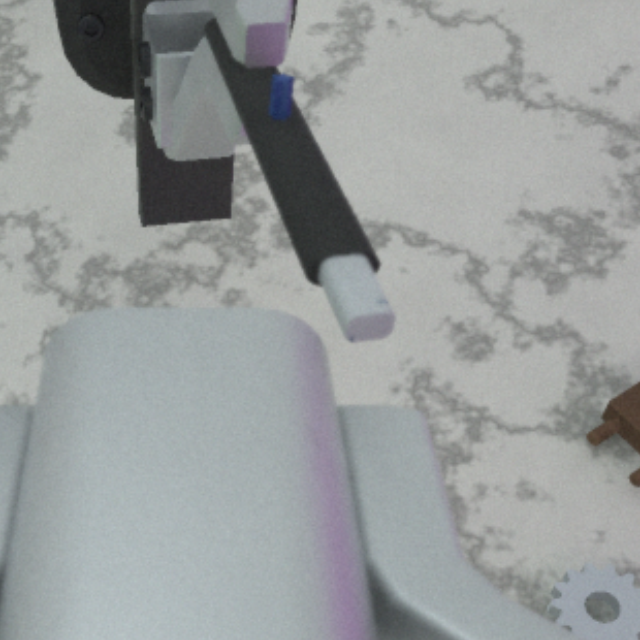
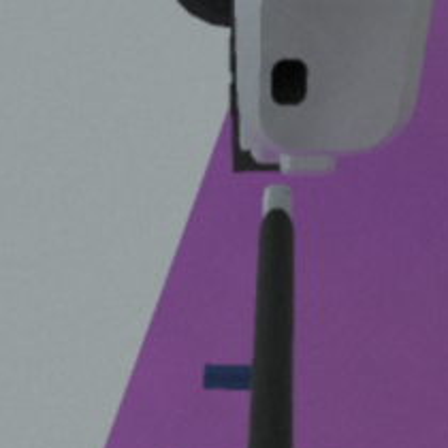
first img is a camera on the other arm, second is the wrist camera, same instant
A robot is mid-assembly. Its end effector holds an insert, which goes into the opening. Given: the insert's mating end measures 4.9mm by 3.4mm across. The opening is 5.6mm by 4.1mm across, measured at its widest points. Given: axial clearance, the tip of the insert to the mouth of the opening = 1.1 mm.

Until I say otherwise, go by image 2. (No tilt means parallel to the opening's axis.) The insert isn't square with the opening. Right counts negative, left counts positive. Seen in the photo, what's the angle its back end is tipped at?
2°
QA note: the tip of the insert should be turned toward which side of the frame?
Left
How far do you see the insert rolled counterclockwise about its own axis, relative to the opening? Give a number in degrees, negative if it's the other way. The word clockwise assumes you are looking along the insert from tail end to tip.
0
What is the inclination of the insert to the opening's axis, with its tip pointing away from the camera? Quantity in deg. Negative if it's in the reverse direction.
10
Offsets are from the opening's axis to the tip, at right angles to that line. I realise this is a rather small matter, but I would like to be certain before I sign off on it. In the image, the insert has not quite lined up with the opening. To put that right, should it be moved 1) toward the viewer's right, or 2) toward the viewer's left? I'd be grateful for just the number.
1
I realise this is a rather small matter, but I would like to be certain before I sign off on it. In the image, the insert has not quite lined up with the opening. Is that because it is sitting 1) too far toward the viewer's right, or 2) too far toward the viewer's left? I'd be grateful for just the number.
2
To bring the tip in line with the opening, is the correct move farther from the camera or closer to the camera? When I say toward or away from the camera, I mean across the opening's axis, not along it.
Closer
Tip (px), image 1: (370,327)
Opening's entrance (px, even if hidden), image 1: (210,342)
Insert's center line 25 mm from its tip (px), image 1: (302,183)
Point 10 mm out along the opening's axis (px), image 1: (208,281)
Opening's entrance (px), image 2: (289,82)
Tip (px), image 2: (277,202)
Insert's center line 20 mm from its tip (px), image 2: (275,288)
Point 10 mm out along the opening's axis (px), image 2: (293,135)
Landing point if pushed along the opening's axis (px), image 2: (277,197)
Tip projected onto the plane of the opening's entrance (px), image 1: (372,335)
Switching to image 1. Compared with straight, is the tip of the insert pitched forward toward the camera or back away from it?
The tip is pitched back away from the camera.
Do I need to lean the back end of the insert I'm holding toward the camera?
No.
